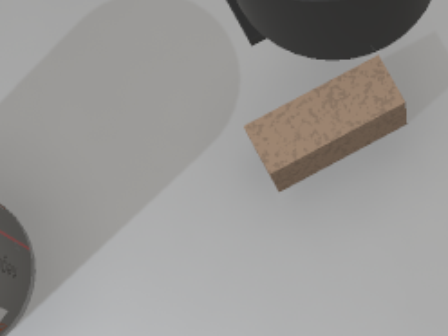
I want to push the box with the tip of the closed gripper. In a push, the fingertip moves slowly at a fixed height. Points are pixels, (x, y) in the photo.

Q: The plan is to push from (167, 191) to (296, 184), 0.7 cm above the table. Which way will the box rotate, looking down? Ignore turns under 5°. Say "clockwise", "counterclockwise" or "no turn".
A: counterclockwise
